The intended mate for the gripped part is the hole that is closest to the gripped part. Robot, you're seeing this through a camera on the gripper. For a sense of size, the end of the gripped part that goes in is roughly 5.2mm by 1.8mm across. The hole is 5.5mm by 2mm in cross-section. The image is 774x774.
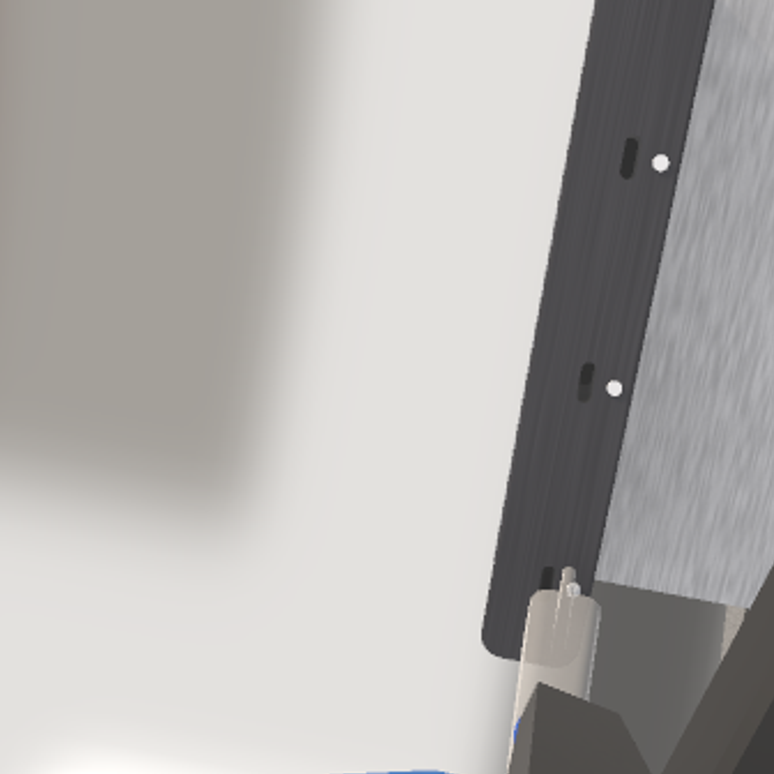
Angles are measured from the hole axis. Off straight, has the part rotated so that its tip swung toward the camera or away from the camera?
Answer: Toward the camera
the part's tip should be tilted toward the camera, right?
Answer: no
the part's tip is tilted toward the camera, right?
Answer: yes
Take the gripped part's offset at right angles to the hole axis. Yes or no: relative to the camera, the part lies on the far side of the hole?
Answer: No
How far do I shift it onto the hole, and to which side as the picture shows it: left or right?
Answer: 2.8 mm to the left
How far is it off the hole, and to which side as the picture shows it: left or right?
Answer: 2.8 mm to the right
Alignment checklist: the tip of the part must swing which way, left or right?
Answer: left
